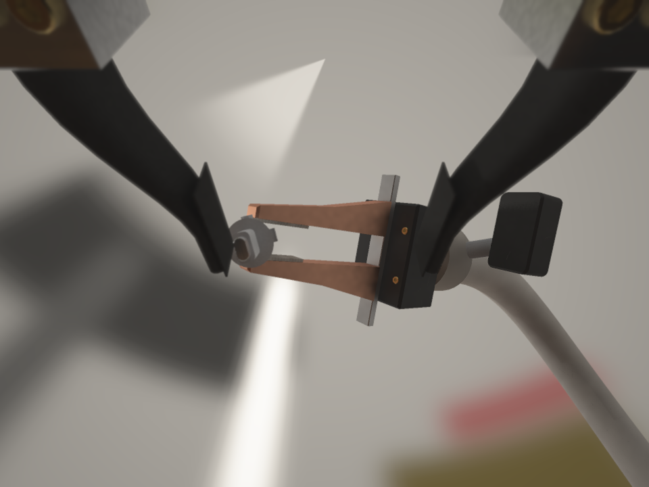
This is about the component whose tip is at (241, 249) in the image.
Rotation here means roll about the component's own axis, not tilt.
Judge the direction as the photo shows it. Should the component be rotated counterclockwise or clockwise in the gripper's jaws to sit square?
clockwise

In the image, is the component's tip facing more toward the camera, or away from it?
toward

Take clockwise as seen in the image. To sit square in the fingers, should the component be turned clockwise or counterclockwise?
clockwise
